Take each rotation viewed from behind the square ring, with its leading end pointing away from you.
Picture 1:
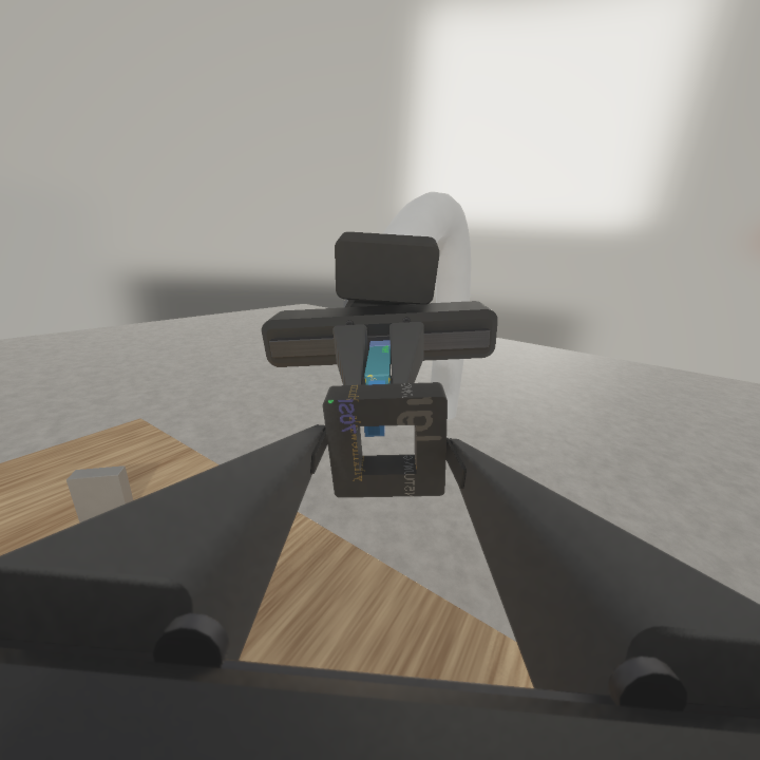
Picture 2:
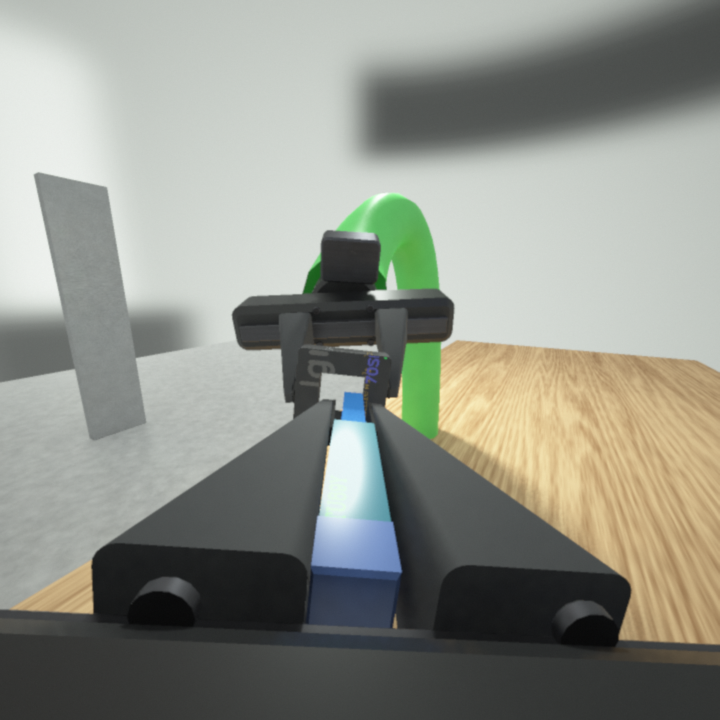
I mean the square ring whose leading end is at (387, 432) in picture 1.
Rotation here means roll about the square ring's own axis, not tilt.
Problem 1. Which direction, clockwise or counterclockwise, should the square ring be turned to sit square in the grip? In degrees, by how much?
clockwise, 9°
